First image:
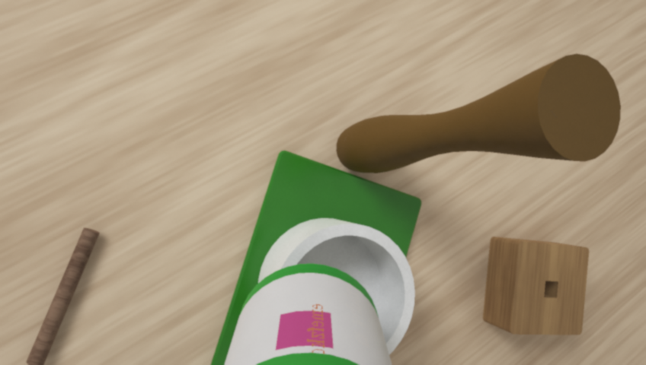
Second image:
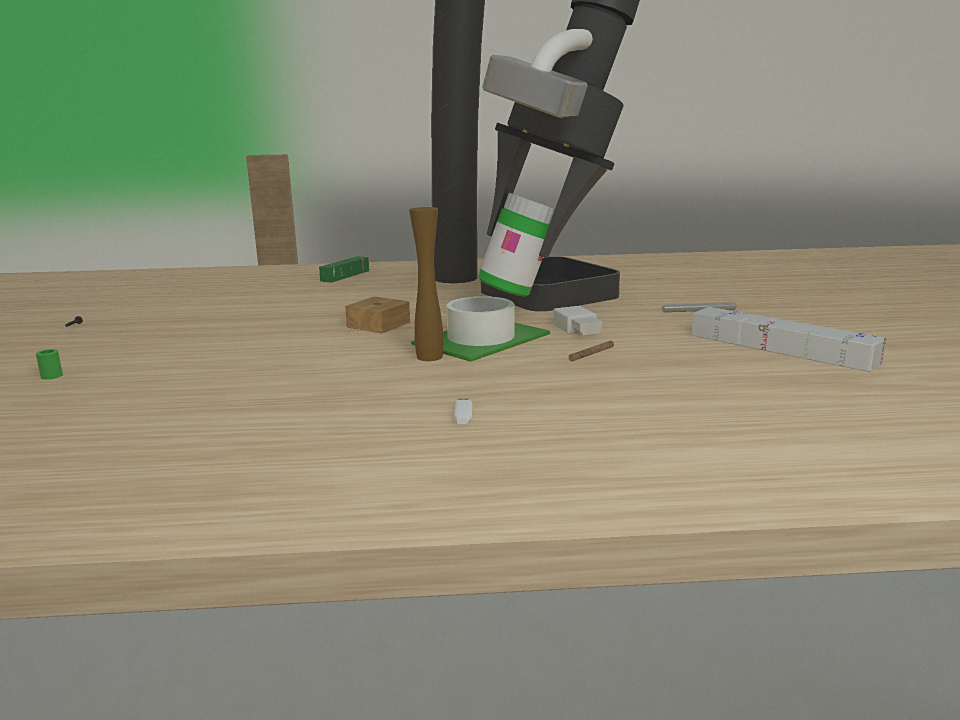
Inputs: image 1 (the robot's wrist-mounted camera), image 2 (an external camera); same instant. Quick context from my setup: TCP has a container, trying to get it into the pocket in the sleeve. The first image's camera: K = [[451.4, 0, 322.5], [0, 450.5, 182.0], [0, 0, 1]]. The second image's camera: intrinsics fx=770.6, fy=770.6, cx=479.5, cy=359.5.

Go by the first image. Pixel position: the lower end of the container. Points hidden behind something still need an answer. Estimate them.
[309, 325]

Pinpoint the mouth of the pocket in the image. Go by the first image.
[347, 300]

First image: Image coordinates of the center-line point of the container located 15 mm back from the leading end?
[308, 353]

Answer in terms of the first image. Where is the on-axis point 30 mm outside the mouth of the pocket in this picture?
[383, 325]

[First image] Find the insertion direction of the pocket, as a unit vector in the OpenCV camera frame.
[-0.31, 0.00, 0.95]

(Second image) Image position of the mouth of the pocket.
[480, 304]

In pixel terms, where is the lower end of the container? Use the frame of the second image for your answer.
[502, 287]

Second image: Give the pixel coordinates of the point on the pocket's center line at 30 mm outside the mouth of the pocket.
[479, 268]

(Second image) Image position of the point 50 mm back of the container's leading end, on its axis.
[524, 228]

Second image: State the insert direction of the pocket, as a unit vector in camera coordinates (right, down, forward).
[0.02, 0.95, 0.32]

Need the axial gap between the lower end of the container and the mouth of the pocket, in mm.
15.3 mm

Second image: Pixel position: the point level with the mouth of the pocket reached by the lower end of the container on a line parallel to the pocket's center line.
[502, 305]

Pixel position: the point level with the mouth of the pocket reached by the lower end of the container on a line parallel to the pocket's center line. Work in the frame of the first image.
[296, 312]

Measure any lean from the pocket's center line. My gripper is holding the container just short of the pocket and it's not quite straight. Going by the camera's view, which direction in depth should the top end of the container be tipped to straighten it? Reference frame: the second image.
Toward the camera

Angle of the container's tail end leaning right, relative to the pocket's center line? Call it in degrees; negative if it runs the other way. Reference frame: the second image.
+21

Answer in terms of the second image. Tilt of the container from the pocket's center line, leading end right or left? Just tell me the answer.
Left

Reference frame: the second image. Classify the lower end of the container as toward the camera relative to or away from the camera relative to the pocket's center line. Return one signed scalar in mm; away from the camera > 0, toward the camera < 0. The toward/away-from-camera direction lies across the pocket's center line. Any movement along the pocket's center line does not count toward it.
-5.5

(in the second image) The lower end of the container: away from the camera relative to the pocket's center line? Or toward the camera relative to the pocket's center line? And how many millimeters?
Toward, 5.5 mm
